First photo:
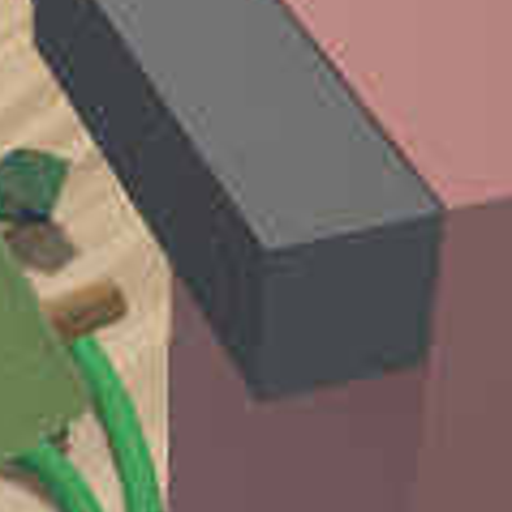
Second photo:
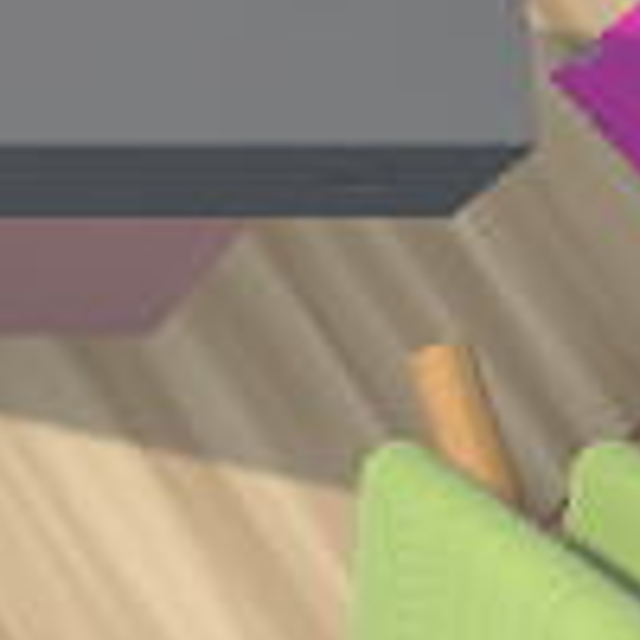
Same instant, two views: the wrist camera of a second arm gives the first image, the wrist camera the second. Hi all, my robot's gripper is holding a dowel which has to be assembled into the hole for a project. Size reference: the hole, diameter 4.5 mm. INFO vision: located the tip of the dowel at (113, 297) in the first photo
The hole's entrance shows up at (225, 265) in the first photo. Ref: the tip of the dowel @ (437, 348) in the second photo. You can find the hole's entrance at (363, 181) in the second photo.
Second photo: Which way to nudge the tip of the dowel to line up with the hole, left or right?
Left
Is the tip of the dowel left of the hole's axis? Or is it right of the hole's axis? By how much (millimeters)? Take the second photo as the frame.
4.0 mm right
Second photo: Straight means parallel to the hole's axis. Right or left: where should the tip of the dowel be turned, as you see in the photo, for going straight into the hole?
right
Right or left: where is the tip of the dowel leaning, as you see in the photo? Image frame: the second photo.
left
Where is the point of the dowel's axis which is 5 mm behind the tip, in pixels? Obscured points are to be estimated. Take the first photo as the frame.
(66, 317)
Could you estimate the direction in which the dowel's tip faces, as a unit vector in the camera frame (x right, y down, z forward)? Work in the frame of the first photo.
[0.81, -0.42, 0.41]
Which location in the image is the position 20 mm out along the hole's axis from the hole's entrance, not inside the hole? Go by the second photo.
(380, 474)
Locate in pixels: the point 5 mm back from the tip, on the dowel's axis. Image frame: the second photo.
(462, 421)
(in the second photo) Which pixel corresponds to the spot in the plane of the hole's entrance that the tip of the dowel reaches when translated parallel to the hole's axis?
(426, 172)
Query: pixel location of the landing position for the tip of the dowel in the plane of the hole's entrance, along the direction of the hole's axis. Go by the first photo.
(240, 269)
